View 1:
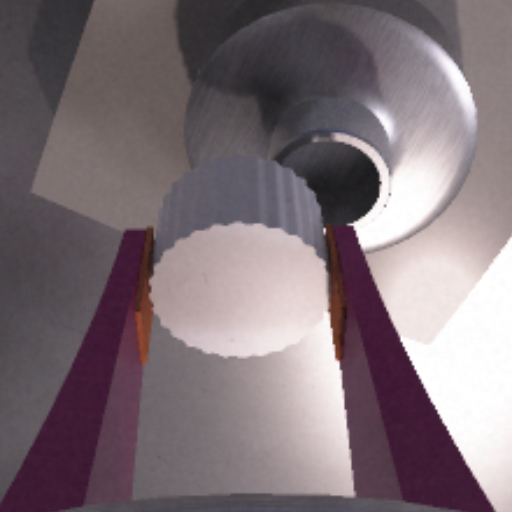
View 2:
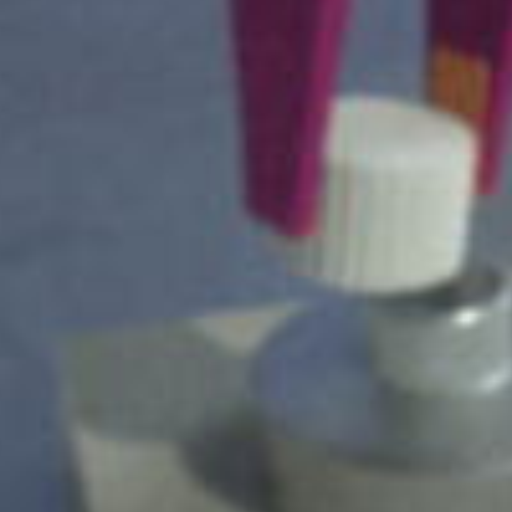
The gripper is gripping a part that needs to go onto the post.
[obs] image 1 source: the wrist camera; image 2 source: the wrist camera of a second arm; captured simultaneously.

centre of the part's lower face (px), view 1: (240, 224)
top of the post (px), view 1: (328, 185)
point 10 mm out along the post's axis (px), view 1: (327, 213)
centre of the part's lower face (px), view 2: (365, 249)
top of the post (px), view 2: (437, 280)
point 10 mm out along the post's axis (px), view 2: (437, 231)
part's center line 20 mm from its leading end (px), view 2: (375, 139)
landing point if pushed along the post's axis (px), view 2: (366, 315)
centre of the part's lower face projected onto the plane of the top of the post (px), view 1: (247, 188)
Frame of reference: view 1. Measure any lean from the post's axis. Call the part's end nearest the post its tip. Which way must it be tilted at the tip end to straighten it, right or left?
right
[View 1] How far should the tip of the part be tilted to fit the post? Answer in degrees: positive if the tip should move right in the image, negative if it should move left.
+7°
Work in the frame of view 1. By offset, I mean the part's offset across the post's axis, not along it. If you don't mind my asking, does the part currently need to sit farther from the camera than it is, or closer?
closer
